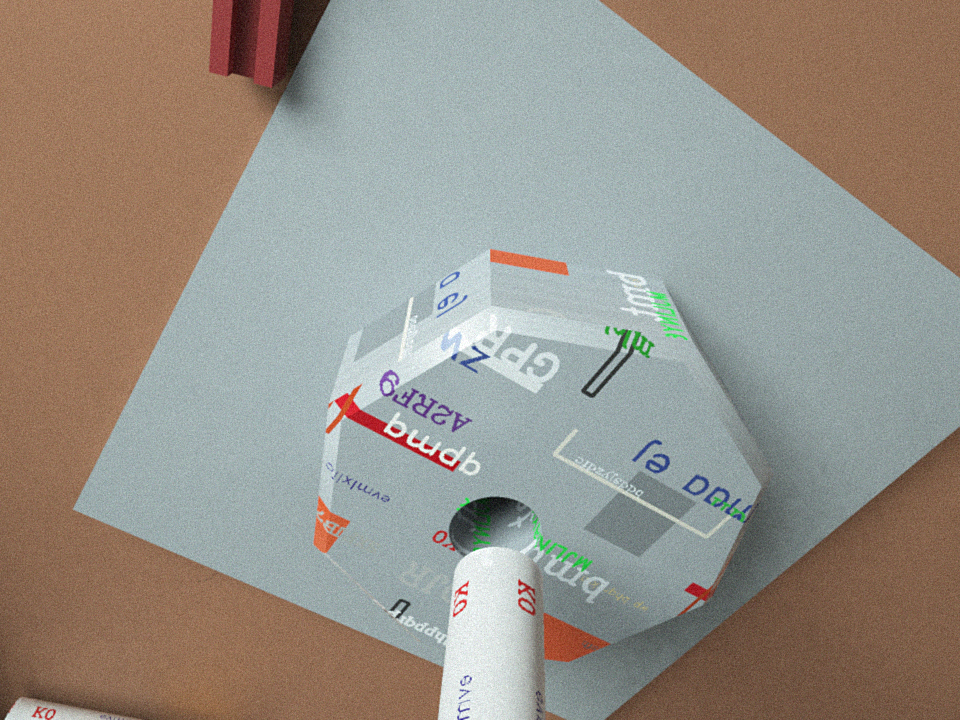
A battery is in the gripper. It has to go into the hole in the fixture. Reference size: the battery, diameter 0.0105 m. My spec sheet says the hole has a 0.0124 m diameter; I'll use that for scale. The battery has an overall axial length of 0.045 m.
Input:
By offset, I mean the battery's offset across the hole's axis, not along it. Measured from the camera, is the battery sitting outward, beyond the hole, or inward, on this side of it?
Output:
Inward
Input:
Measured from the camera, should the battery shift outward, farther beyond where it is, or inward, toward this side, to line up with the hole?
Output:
Outward
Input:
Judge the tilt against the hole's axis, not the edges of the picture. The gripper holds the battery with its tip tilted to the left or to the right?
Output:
The tip is tilted to the right.
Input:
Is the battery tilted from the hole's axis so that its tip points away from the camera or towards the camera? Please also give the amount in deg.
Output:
1° towards
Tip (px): (498, 576)
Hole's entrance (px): (495, 532)
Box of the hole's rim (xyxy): [448, 496, 541, 565]
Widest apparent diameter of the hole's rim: 93 px
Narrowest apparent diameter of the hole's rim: 69 px
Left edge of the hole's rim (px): (448, 533)
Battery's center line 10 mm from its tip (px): (495, 648)
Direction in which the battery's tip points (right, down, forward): [0.06, -0.52, 0.85]
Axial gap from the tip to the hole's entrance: 11.1 mm
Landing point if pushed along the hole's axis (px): (496, 512)
